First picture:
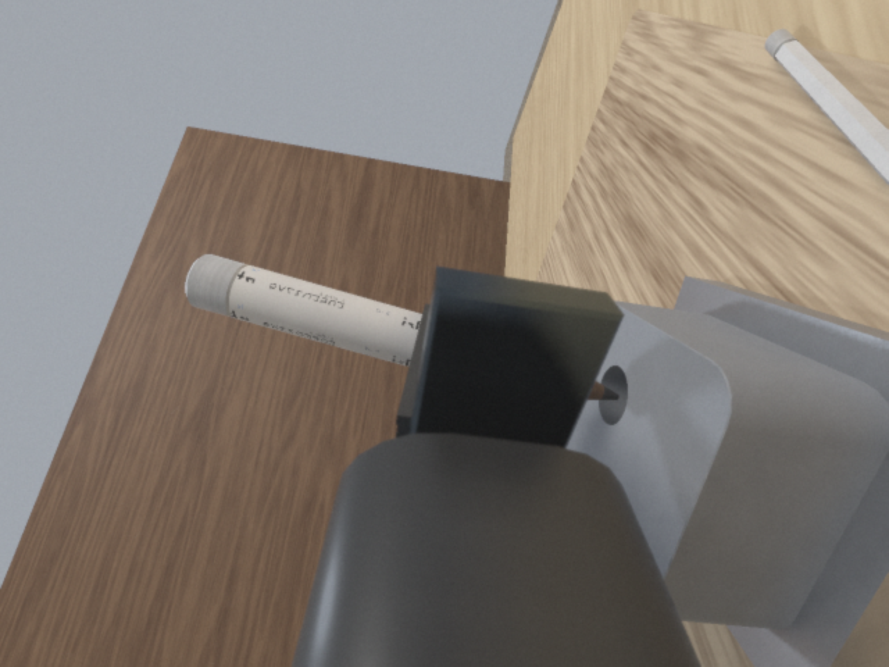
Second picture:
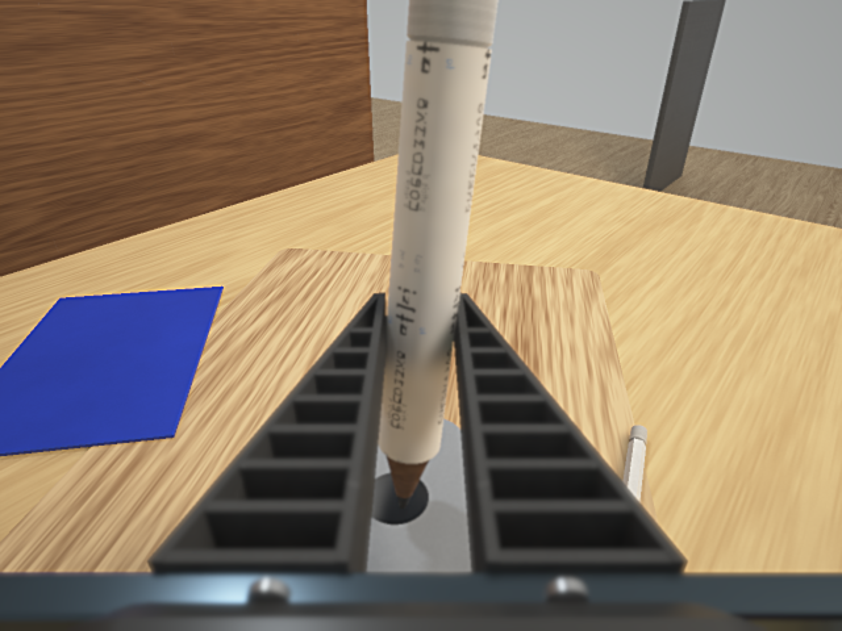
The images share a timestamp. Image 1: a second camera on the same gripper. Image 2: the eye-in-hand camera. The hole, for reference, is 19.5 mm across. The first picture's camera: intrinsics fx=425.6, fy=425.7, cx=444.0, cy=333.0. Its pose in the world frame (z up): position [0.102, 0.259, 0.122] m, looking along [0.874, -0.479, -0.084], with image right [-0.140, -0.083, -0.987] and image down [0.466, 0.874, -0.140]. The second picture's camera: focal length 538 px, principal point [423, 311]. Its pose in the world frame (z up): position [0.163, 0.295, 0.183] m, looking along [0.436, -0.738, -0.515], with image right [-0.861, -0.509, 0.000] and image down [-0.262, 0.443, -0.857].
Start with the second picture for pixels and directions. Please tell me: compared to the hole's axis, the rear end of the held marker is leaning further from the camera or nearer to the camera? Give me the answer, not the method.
further
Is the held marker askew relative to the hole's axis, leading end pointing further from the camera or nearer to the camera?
nearer
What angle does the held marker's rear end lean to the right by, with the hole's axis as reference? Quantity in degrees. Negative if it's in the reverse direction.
6
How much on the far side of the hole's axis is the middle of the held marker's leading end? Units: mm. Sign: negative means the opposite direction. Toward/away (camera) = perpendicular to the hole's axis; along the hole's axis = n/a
-3.9
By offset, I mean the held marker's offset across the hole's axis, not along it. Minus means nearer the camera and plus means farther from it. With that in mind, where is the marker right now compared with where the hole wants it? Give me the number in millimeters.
-3.9 mm
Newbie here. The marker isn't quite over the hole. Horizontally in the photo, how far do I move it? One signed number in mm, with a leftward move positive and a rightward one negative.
+1.8 mm
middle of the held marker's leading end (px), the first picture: [617, 397]
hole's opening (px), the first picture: [612, 394]
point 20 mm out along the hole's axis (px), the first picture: [553, 386]
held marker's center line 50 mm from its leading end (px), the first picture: [466, 354]
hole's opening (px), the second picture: [396, 497]
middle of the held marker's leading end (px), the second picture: [402, 506]
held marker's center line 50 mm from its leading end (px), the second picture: [417, 357]
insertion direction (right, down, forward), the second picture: [0.00, 0.86, 0.52]
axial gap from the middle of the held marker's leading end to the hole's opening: 0.3 mm
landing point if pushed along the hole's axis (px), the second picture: [402, 507]
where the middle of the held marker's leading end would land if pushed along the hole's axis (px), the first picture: [618, 397]
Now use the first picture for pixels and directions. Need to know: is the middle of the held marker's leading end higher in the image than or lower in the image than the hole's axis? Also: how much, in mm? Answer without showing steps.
lower, 0.5 mm
